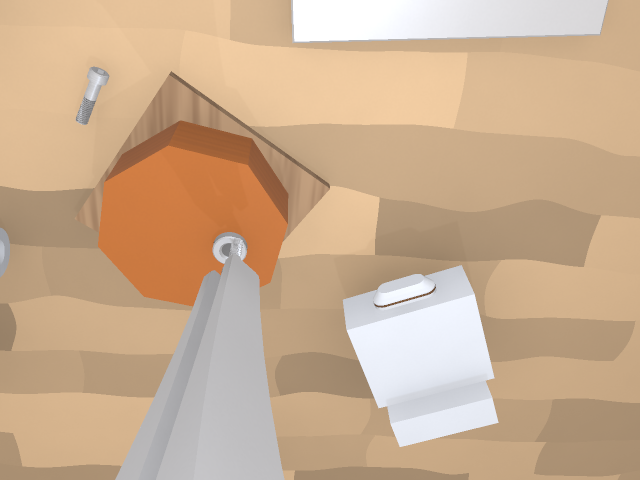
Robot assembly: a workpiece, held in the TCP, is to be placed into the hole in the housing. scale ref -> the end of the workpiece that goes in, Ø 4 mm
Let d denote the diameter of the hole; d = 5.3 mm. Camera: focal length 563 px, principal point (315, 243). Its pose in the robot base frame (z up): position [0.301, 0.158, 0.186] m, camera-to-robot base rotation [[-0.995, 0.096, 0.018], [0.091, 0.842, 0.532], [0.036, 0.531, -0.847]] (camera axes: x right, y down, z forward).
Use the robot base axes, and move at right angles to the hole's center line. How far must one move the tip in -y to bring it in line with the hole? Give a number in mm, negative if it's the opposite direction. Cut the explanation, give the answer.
-3
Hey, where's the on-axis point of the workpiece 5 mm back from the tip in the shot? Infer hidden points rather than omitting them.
(236, 251)
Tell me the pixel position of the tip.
(237, 242)
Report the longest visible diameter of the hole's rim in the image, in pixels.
16 px
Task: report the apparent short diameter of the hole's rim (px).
13 px
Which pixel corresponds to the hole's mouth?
(229, 251)
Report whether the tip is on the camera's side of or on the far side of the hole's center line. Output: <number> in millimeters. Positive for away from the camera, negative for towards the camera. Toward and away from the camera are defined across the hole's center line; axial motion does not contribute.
-4
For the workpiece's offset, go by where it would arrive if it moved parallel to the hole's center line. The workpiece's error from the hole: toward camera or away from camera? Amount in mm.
Toward camera, 4 mm.
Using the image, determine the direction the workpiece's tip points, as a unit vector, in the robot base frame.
[-0.03, -0.02, -1.00]
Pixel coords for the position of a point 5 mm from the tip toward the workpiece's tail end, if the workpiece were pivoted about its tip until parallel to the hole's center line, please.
(236, 250)
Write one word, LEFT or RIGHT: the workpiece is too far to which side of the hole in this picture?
RIGHT
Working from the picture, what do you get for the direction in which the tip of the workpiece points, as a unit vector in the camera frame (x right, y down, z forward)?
[-0.01, -0.55, 0.83]
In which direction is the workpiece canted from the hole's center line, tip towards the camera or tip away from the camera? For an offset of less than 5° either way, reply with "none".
none
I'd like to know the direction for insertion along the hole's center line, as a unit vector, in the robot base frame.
[0.00, 0.00, -1.00]
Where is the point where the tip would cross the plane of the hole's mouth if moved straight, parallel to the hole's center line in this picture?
(237, 242)
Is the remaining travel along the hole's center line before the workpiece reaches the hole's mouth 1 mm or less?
yes
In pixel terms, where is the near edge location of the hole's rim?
(230, 245)
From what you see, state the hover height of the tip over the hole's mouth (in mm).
0 mm
